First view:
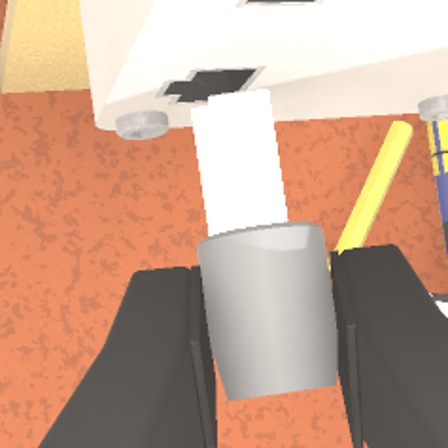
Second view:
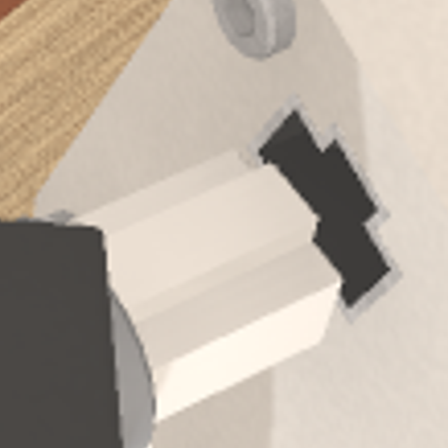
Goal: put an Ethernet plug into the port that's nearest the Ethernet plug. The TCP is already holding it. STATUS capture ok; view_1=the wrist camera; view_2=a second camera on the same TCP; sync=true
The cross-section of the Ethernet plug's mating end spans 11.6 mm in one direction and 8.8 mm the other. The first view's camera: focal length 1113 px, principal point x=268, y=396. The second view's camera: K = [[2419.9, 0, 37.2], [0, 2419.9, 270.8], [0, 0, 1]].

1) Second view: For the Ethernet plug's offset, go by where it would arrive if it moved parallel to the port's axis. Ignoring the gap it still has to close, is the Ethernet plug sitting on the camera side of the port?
No

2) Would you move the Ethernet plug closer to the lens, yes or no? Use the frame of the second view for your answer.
Yes

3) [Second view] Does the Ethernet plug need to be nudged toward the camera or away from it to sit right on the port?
Toward it

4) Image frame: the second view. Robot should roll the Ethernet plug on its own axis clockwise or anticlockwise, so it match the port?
clockwise

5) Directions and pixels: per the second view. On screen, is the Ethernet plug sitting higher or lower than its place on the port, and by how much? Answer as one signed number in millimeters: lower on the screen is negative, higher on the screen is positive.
-0.9 mm

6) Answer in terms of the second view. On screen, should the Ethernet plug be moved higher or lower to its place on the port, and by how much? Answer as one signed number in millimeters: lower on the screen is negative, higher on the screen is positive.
+0.9 mm

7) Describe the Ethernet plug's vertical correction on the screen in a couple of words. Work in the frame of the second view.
Move it up
